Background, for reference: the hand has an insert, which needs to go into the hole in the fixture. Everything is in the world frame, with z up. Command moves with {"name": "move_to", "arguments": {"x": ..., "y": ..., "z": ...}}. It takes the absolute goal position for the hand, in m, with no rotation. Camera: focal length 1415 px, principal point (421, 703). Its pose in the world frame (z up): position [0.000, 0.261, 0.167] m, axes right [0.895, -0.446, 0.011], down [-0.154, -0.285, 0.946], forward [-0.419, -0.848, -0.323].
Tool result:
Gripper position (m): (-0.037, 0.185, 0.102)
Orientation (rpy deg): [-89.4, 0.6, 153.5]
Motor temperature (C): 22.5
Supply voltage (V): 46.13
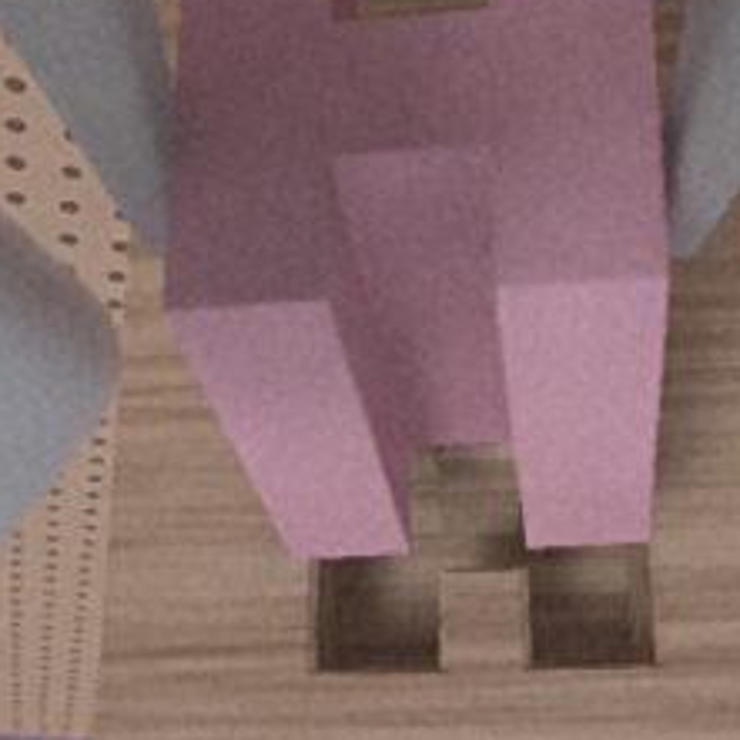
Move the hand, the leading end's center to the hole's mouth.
{"name": "move_to", "arguments": {"x": -0.042, "y": 0.171, "z": 0.107}}
